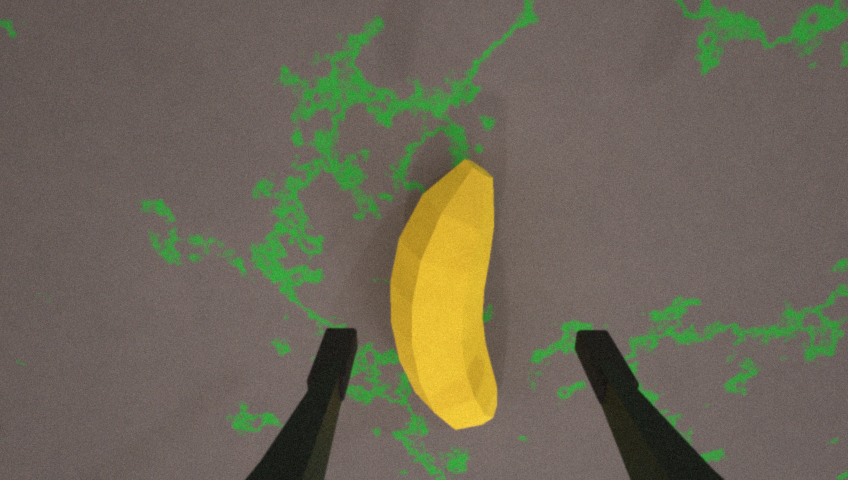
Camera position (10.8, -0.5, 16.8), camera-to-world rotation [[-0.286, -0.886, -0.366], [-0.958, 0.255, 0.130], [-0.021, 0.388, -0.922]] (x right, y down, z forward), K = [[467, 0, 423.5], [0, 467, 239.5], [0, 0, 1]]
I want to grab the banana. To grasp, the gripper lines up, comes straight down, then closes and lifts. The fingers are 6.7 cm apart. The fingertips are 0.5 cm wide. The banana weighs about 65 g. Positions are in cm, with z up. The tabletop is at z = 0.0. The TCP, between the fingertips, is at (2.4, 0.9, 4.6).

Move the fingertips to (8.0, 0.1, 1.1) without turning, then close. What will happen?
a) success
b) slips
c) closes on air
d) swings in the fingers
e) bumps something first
c

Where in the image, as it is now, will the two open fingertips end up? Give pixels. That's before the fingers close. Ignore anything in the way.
(339, 134) and (542, 134)

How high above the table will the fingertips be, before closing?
1.1 cm
